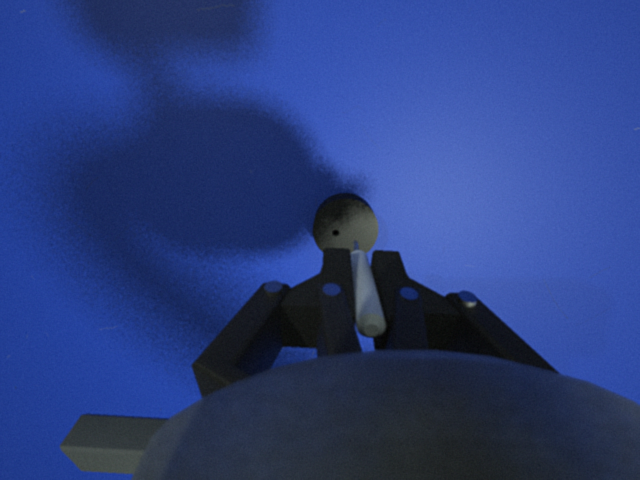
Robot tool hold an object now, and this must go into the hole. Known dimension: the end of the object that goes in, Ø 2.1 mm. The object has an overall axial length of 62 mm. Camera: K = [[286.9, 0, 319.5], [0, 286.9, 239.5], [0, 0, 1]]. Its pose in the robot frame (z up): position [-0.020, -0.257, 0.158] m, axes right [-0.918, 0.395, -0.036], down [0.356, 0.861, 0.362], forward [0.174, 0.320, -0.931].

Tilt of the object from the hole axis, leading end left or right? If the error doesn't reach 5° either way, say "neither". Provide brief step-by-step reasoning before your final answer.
Leading end at [354, 240]
50 mm back along its center line: [366, 302]
If it were straight, that would be at [368, 306]
The difference has a component of 1.9 px left
At about 3.71 px/mm, that's 1.9 / 3.71 = 0.5 mm
Its tail end leans asin(0.5 / 50) = 1° that way, so its leading end points right
Final answer: neither
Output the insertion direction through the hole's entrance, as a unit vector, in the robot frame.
[0.00, 0.00, -1.00]
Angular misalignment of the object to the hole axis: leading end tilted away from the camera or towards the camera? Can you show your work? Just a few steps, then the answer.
If it were straight, the object would be seen about 22° from end-on
It's seen about 20° from end-on
Its tail end leans 22 - 20 = 2° towards the camera, so its leading end points away from the camera
Final answer: away
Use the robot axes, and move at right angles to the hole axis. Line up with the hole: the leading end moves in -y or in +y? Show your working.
Move right ≈ -8.5 mm, along [-0.97, 0.26, 0.00]
Move away from the camera ≈ 5.2 mm, along [0.26, 0.97, 0.00]
y: -8.5 × 0.26 + 5.2 × 0.97 = 2.8 mm
Final answer: +y
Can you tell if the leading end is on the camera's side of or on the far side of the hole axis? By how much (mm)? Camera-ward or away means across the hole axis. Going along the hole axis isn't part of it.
camera's side, 5.2 mm
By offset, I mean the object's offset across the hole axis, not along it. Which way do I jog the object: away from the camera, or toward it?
away
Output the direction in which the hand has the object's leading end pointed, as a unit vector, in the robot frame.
[0.00, 0.03, -1.00]
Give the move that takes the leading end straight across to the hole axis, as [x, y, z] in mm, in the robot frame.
[9.6, 2.8, 0.0]
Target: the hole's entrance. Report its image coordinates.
[335, 232]
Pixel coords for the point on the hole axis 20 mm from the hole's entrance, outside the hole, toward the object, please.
[336, 247]
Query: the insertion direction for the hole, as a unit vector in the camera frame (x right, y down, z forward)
[0.04, -0.36, 0.93]
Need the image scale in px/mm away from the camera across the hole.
1.8
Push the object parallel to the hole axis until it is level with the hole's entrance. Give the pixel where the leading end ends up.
[350, 221]
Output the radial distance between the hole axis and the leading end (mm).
10.0 mm
